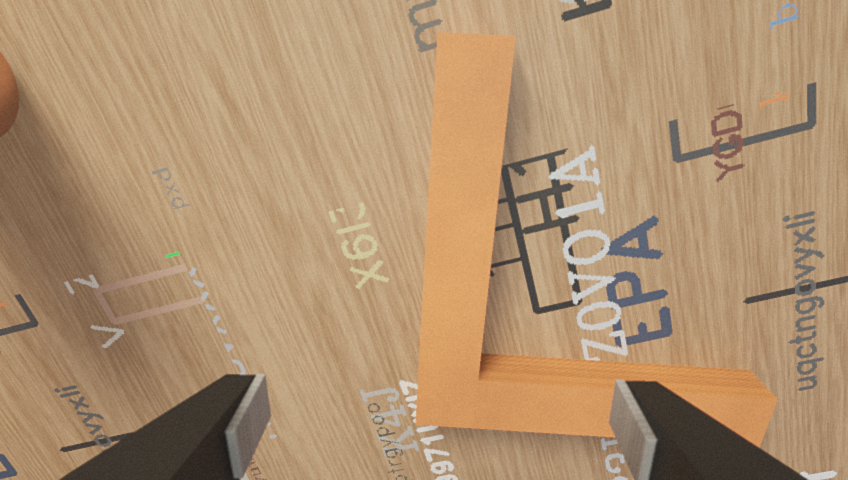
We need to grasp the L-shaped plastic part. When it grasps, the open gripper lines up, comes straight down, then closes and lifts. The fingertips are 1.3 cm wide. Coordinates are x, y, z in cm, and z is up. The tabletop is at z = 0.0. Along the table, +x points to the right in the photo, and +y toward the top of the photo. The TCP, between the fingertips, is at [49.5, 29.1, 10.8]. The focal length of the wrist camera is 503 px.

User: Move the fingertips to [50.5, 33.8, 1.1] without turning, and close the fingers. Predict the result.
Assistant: It's held firmly, and lifts cleanly.

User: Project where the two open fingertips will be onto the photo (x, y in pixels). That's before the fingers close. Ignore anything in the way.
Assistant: [358, 135] and [574, 135]

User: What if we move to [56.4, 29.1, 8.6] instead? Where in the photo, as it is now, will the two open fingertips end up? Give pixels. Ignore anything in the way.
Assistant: [531, 349] and [833, 353]

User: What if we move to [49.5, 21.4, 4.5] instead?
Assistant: [337, 447] and [538, 451]

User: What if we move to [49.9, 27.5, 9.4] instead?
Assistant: [304, 407] and [601, 413]

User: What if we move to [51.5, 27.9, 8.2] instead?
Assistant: [364, 372] and [644, 376]

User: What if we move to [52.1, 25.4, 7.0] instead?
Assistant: [391, 410] and [638, 414]

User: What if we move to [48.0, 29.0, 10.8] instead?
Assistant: [208, 396] and [546, 402]

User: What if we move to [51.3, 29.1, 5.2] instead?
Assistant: [371, 292] and [613, 295]

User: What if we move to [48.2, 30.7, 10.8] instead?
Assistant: [206, 338] and [562, 343]
